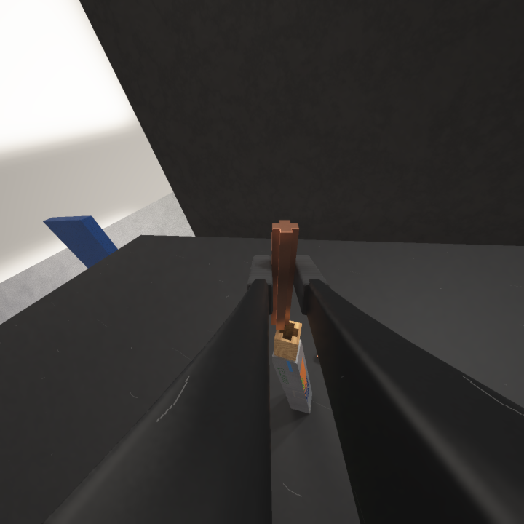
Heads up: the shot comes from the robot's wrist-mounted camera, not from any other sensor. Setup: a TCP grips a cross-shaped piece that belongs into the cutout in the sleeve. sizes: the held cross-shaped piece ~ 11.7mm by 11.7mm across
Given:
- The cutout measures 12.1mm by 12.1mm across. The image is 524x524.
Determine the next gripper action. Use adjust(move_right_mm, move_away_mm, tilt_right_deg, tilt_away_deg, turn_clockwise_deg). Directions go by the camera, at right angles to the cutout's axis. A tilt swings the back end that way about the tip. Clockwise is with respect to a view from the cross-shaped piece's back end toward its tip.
adjust(6.2, -4.8, -1, -3, 17)
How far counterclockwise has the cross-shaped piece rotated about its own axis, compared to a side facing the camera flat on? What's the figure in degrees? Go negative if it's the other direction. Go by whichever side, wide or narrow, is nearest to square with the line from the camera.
6
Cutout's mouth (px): [288, 330]
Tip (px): [279, 321]
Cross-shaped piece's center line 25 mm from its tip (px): [281, 295]
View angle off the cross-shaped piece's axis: 36 degrees
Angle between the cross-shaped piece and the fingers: 71 degrees
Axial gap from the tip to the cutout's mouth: 1 mm
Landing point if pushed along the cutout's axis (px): [279, 323]
